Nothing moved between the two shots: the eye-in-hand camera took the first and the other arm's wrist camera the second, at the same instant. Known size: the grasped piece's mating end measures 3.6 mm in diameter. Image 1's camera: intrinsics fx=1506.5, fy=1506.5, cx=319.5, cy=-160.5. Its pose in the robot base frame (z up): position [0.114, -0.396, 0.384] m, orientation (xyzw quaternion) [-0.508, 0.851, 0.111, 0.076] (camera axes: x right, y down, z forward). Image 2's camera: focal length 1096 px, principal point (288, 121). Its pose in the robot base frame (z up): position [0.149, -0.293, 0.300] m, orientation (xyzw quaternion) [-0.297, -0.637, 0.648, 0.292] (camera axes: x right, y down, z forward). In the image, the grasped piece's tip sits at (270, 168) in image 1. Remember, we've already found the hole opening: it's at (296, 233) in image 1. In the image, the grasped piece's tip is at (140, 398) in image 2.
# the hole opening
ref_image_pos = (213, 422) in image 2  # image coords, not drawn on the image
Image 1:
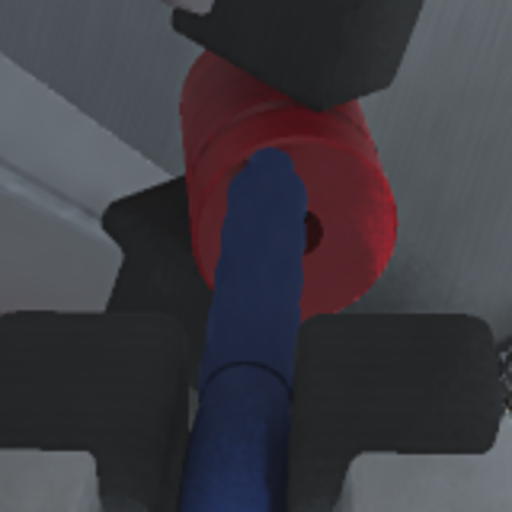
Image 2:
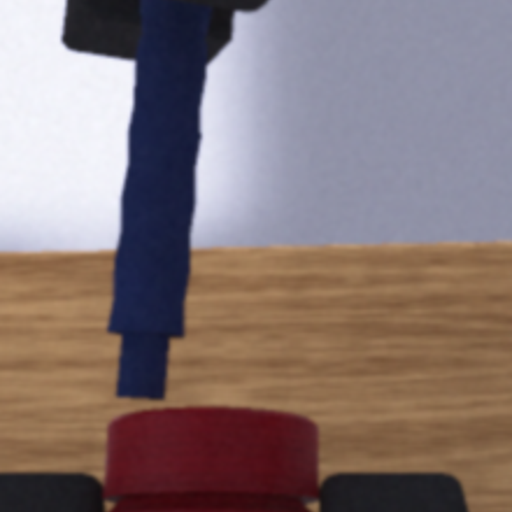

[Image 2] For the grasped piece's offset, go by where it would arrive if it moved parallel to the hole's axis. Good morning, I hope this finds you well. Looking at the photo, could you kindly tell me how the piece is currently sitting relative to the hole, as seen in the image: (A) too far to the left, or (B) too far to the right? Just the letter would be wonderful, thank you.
A
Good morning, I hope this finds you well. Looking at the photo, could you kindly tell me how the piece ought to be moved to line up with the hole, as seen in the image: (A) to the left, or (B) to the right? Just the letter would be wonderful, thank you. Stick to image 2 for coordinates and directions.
B
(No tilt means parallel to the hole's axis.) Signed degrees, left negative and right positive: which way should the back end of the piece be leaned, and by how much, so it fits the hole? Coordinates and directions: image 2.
-3°
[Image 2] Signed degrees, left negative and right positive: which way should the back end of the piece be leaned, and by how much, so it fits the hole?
-3°
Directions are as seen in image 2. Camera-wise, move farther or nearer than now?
Farther
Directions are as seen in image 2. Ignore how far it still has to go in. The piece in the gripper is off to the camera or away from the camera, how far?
To the camera, 3.4 mm.
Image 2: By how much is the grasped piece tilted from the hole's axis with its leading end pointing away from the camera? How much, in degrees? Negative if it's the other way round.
8
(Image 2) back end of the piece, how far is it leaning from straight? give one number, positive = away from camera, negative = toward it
-8°
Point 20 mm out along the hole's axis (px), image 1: (333, 396)
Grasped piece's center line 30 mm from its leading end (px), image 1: (242, 435)
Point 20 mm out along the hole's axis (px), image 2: (220, 172)
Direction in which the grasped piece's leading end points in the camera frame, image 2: [-0.06, 0.96, -0.27]
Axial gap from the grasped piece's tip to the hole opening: 1.1 mm
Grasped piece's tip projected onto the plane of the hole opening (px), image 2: (139, 414)
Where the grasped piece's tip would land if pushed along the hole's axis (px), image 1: (269, 161)
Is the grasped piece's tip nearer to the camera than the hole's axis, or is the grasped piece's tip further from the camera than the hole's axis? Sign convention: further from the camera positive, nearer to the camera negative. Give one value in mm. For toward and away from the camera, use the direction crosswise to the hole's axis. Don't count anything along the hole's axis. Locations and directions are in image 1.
-6.3
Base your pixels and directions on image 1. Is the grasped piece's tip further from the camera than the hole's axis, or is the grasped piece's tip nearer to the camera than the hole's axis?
Nearer
